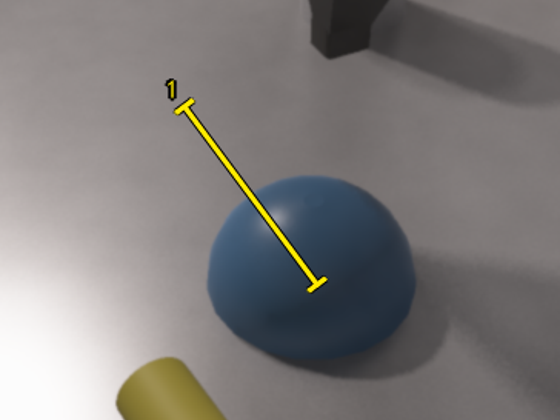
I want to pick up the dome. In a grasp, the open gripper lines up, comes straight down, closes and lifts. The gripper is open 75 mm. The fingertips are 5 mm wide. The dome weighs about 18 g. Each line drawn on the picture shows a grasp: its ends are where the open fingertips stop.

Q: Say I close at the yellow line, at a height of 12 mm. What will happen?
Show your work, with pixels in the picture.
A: Open fingertips: (184, 106) and (317, 284)
Way in: a finger hits the dome at (333, 256).
Answer: A finger hits the dome on the way in.
